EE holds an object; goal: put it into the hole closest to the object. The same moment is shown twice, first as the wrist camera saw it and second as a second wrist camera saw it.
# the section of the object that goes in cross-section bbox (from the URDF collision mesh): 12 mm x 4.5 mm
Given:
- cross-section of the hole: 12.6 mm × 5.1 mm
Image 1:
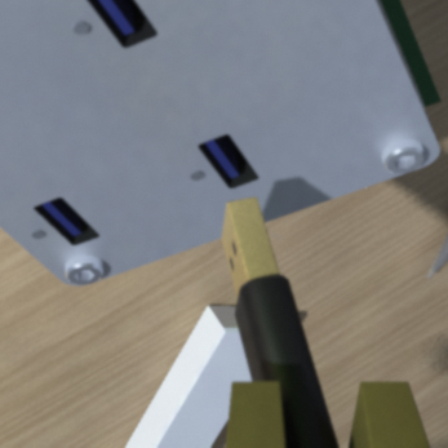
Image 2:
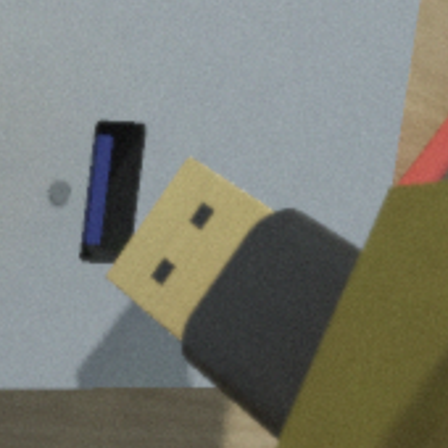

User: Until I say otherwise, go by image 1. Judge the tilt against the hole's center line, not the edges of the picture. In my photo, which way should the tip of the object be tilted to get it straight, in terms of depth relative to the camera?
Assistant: Away from the camera
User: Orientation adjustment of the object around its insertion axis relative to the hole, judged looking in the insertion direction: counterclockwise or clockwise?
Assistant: counterclockwise
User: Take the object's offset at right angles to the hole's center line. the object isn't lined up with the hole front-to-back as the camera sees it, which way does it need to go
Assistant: forward, toward the camera
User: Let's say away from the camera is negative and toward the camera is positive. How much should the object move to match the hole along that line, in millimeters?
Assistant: +1 mm
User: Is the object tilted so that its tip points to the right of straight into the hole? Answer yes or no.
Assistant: no
